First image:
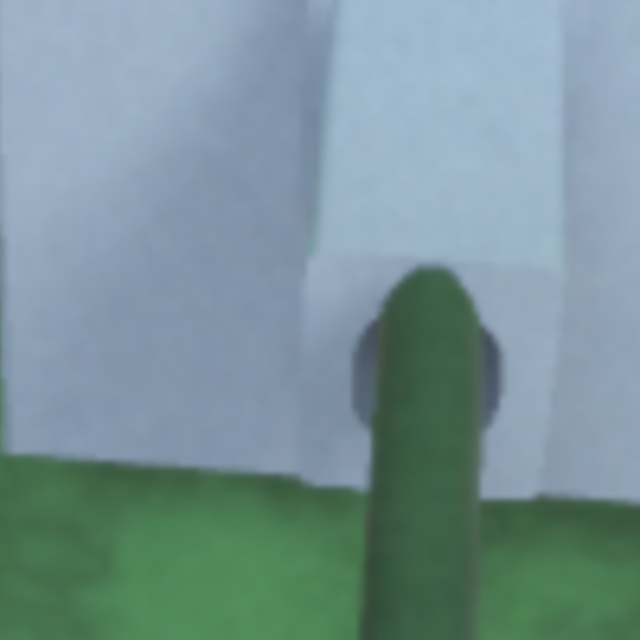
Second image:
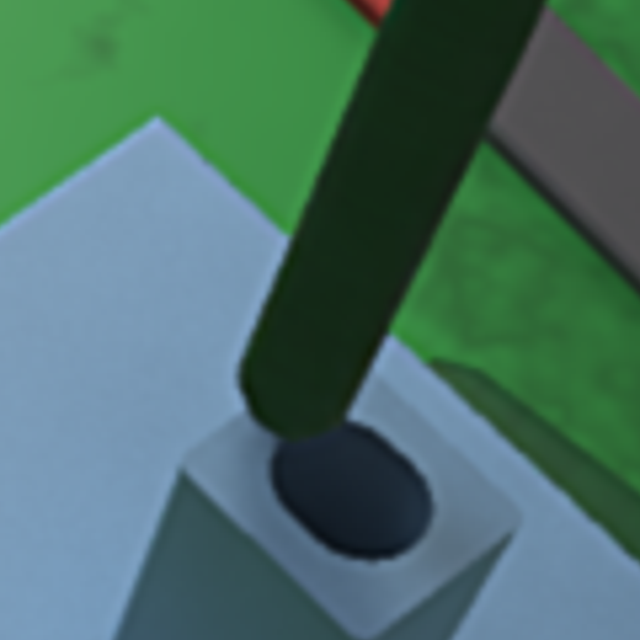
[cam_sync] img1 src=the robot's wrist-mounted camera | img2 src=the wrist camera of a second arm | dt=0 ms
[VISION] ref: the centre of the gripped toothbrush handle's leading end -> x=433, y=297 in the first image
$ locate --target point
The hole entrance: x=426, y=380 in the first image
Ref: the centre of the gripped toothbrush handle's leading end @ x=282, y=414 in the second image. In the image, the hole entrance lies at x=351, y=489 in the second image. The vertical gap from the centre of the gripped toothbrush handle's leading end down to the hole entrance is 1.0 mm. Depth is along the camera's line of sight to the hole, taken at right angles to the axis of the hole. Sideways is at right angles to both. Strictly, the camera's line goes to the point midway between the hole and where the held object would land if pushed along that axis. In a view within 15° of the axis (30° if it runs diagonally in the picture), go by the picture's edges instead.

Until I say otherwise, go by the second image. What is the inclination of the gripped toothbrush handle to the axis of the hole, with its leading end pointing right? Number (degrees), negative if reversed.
0
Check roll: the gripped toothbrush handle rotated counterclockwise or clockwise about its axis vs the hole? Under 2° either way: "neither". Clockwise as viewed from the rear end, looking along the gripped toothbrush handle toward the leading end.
Counterclockwise
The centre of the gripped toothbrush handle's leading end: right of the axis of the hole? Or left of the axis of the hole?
Left
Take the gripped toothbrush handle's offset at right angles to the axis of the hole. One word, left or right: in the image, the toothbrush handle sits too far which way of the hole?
left
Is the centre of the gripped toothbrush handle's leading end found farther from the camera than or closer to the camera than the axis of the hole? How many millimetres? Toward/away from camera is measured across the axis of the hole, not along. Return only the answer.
Farther, 3.2 mm
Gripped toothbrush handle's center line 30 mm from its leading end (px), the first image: x=421, y=585
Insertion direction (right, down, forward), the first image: [0.02, -0.74, 0.68]
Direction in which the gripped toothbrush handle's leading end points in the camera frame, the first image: [0.02, -0.74, 0.67]
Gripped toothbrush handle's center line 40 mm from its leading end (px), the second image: x=417, y=113
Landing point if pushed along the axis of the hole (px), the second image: x=279, y=420
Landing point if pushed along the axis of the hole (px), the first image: x=434, y=289
